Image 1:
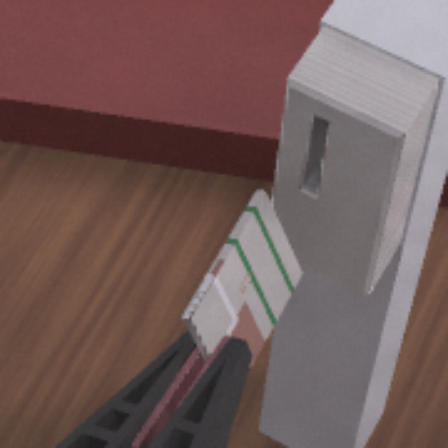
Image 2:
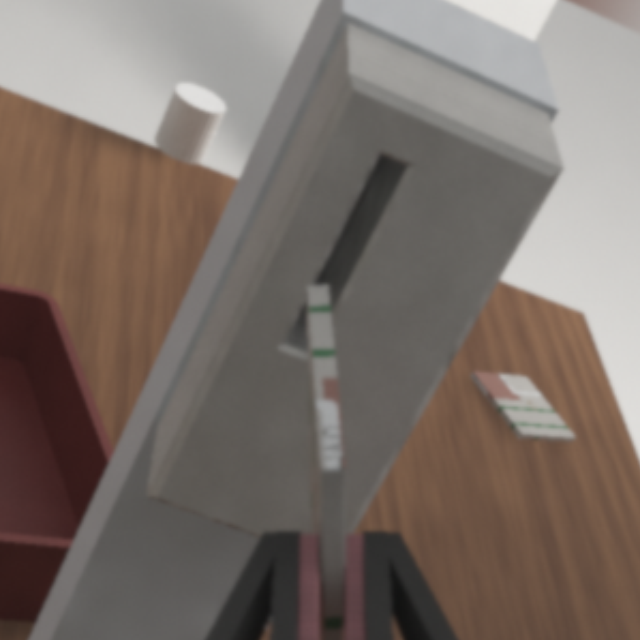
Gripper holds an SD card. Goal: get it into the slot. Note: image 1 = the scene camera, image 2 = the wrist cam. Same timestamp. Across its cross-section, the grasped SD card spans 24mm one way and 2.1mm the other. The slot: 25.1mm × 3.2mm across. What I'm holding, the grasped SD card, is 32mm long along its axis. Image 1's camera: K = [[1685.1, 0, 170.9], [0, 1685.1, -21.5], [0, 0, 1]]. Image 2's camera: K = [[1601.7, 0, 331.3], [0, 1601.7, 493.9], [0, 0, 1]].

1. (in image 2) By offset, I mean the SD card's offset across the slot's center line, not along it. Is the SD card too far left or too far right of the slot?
left
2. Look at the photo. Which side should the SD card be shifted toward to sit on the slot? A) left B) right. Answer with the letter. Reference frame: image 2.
B
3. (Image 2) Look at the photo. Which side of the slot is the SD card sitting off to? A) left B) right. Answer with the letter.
A
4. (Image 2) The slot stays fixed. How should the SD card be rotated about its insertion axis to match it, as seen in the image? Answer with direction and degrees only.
clockwise 25 degrees
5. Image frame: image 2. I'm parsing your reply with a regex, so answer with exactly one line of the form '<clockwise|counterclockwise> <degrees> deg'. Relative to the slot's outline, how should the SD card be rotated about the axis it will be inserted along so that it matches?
clockwise 25 deg
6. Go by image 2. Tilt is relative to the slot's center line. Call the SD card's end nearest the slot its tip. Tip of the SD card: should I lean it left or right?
Right.
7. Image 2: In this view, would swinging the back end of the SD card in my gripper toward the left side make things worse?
No
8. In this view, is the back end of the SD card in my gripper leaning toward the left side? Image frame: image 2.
No
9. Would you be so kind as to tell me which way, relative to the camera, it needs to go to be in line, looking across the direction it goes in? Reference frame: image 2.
Toward the camera
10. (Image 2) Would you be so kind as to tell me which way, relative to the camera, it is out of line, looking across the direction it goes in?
Away from the camera
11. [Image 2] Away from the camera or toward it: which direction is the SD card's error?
Away from the camera.
